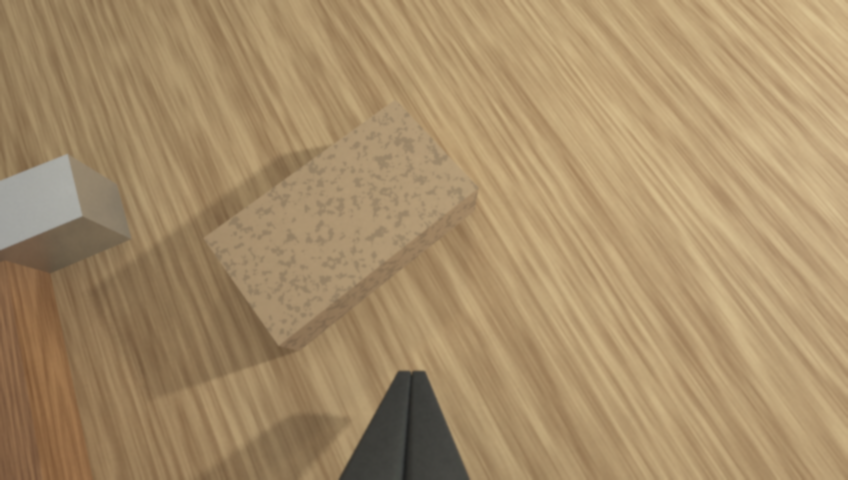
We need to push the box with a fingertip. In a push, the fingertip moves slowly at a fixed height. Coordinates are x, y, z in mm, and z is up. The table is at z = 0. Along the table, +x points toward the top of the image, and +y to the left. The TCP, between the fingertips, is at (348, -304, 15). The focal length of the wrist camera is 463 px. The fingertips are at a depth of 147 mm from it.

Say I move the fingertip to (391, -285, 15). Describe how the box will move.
It slides along with almost no turn.

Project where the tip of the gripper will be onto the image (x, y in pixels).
(358, 249)

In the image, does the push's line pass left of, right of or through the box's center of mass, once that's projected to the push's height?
Through it

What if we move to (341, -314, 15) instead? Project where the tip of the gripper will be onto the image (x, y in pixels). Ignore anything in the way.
(445, 402)

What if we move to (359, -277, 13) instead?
(330, 343)

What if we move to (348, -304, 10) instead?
(413, 380)

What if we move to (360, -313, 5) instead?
(440, 342)

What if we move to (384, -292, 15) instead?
(379, 270)
